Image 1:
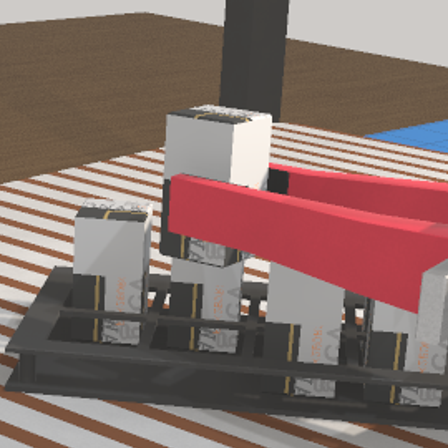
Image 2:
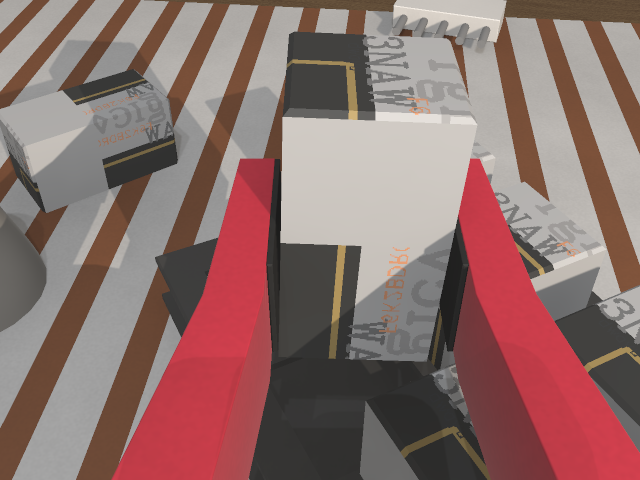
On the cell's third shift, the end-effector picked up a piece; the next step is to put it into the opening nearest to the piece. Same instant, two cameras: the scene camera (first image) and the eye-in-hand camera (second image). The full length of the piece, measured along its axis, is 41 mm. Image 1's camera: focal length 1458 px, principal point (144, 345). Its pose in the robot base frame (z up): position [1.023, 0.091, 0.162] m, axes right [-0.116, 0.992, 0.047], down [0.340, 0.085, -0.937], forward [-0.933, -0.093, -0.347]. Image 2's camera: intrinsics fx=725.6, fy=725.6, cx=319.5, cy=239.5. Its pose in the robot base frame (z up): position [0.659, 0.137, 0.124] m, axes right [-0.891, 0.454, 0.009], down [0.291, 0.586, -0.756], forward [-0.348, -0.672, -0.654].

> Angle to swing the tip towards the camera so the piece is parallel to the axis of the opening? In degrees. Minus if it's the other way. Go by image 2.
-1
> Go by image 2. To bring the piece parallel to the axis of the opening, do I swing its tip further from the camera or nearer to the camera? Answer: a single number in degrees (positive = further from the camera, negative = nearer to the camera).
1
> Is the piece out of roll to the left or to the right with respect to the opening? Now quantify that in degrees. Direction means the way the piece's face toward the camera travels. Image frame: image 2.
27° left
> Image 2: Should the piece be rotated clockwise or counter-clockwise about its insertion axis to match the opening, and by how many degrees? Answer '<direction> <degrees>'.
counter-clockwise 27
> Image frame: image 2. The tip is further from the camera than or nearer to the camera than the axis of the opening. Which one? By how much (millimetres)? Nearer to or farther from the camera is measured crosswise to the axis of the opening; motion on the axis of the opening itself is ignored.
3.8 mm nearer
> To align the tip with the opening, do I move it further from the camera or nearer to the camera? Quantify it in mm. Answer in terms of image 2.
3.8 mm further
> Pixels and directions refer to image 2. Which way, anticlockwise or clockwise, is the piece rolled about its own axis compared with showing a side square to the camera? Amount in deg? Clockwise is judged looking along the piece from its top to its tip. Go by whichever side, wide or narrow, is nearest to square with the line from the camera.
6° anticlockwise
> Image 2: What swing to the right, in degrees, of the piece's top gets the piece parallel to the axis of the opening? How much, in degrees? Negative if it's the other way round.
-2
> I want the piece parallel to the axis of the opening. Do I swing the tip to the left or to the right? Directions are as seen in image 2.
Right
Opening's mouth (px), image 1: (198, 337)
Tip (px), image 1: (210, 255)
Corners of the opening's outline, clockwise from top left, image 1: (157, 318), (246, 325), (241, 356), (147, 348)
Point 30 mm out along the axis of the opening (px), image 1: (204, 240)
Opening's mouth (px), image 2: (356, 395)
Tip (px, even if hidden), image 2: (350, 309)
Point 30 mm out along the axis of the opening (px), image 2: (363, 278)
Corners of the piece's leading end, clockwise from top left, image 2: (288, 265), (407, 269), (420, 360), (283, 356)
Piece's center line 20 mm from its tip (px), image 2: (360, 209)
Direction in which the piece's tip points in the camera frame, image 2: [-0.05, 0.77, 0.64]
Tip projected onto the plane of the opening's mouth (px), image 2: (344, 411)
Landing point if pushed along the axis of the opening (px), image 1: (204, 341)
